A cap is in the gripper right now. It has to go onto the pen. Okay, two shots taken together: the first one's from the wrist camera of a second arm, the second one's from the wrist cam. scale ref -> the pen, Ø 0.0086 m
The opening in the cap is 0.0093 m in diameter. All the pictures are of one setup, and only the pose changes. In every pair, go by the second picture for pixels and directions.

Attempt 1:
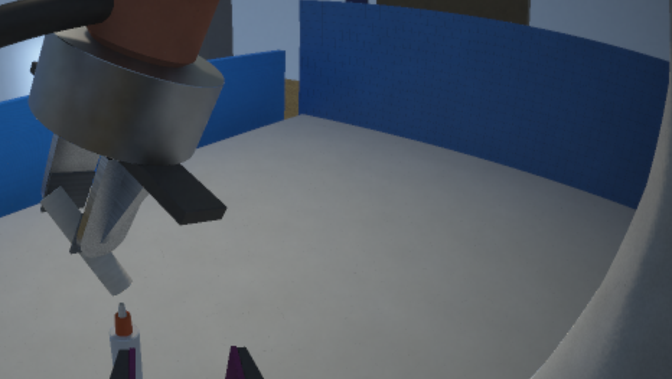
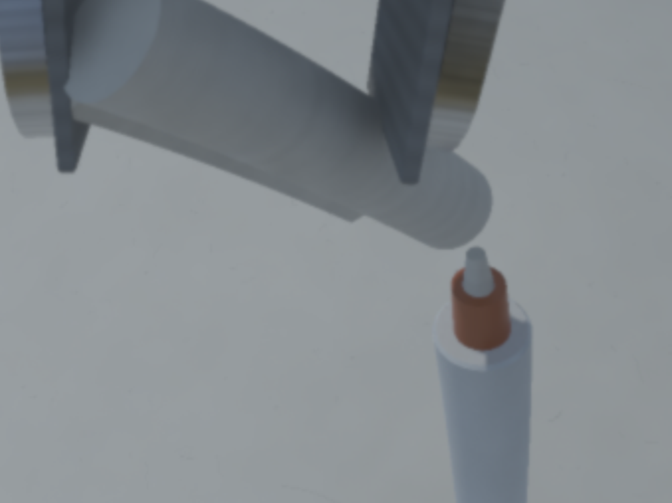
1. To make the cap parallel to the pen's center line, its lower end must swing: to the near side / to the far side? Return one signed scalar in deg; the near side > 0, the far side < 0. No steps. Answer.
24
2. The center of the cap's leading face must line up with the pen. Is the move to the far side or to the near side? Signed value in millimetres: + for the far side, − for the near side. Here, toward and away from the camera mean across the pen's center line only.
-2.5
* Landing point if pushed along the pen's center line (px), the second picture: [454, 241]

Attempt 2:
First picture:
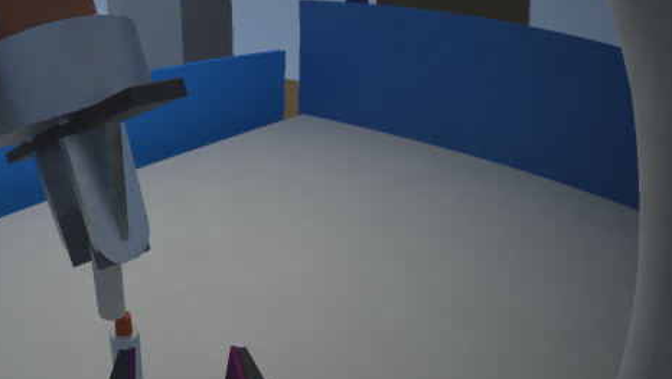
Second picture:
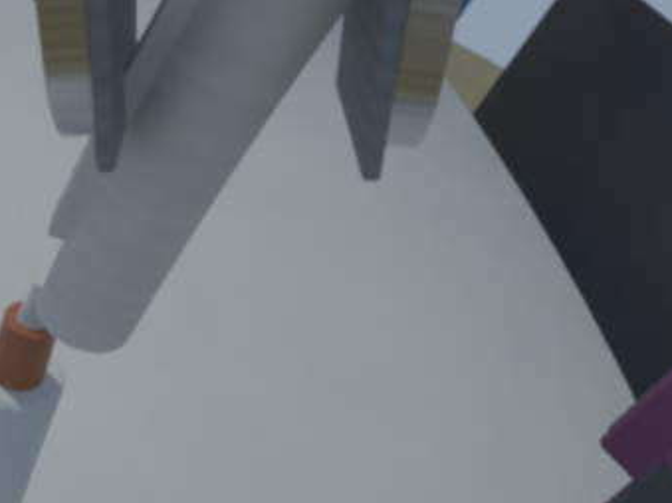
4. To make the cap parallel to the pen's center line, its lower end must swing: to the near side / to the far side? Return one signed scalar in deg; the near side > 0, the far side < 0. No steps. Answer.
2
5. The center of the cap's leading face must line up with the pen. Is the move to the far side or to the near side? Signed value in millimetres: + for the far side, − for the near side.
8.2
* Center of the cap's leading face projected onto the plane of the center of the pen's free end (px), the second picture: [76, 334]

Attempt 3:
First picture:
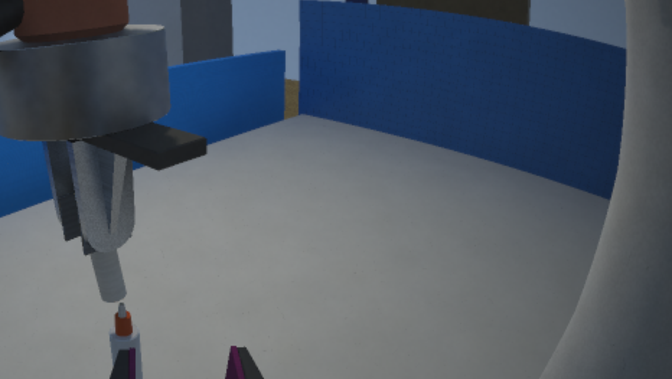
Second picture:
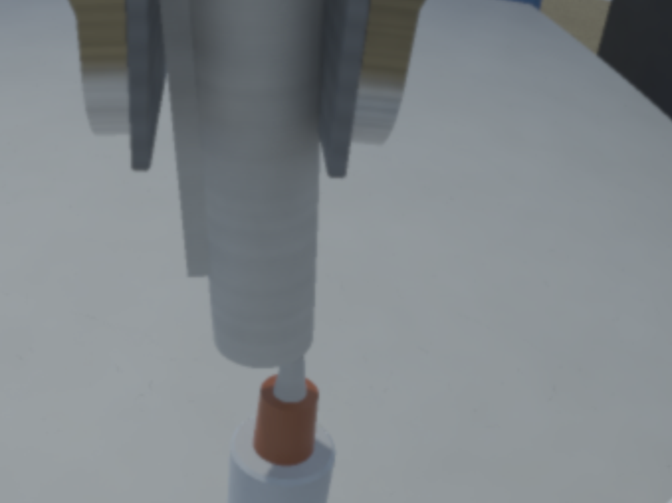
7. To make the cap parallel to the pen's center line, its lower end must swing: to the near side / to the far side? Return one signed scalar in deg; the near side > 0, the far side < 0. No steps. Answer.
6
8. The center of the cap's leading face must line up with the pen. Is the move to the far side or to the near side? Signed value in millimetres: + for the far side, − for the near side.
1.5
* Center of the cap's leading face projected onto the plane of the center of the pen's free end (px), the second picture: [261, 357]

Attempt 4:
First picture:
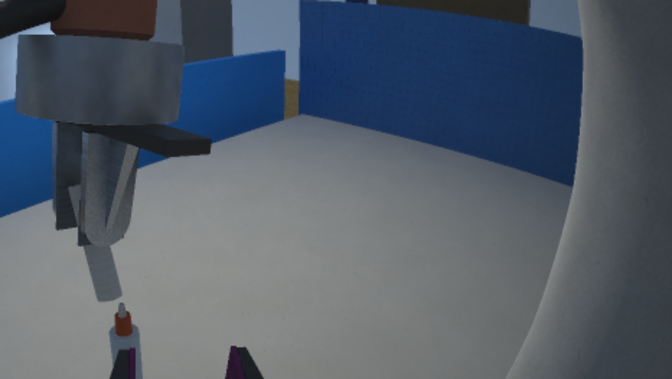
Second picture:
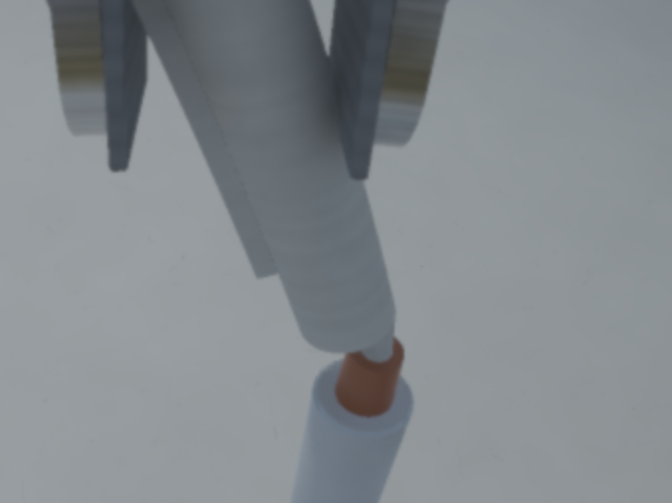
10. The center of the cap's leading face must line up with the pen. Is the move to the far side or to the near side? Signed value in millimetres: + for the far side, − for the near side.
3.9
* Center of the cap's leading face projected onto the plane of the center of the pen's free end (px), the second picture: [345, 329]
